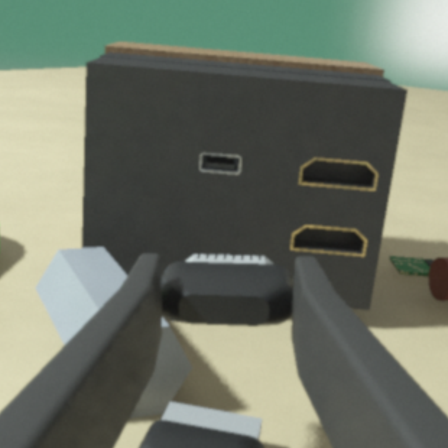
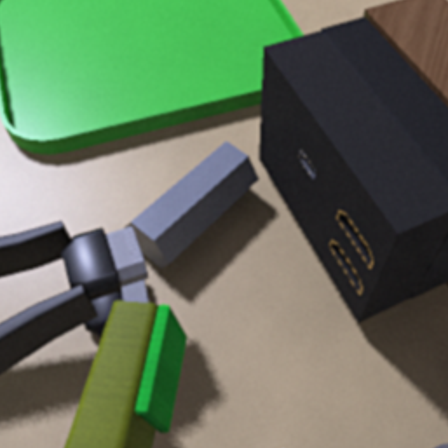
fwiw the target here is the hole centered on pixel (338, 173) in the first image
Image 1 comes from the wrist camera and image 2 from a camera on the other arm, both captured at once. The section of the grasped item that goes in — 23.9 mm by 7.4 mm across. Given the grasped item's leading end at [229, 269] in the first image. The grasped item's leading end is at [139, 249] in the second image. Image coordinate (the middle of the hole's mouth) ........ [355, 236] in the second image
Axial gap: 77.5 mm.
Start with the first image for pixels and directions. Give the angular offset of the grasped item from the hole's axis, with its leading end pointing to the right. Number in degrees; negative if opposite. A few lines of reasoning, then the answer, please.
Leading end at [229, 269]
20 mm back along its center line: [225, 297]
If it were straight, that would be at [229, 301]
The difference has a component of 3.5 px to the left
At about 4.69 px/mm, that's 3.5 / 4.69 = 0.7 mm
Its back end leans asin(0.7 / 20) = 2° that way, so its leading end points to the right
=> 2

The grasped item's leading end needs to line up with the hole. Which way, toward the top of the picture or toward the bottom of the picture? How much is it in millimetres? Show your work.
Leading end at [229, 269], hole at [338, 173]
Gap along the axis ≈ 77.5 mm
Pushed straight in, it lands at [229, 193]
Its miss has a component of 20.6 px toward the bottom of the picture
Scale that way ≈ 2.91 px/mm
Offset = 20.6 / 2.91 = 7.1 mm
=> 7.1 mm up

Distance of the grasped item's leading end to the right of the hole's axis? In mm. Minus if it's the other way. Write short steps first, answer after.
Leading end at [229, 269], hole at [338, 173]
Gap along the axis ≈ 77.5 mm
Pushed straight in, it lands at [229, 193]
Its miss has a component of 108.6 px to the left
Scale that way ≈ 2.97 px/mm
Offset = 108.6 / 2.97 = 36.6 mm
=> -36.6

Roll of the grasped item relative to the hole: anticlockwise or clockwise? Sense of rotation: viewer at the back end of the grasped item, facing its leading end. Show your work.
Across its leading end, its midline runs from [179, 268] to [279, 271]
Matched to the hole, that would run from [179, 264] to [278, 274]
So it's rolled about 4° anticlockwise
=> Anticlockwise

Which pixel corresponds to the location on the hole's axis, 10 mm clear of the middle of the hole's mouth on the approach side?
[343, 180]

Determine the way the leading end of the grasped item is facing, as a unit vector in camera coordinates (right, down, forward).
[0.08, -0.30, 0.95]

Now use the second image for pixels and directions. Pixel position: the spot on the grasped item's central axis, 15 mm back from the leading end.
[101, 261]

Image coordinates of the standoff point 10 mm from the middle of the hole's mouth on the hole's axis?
[333, 246]

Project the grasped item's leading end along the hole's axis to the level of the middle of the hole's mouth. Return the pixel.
[309, 185]

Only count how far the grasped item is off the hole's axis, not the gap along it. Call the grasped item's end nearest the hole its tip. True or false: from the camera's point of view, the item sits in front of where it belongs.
False

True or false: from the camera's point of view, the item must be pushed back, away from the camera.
False
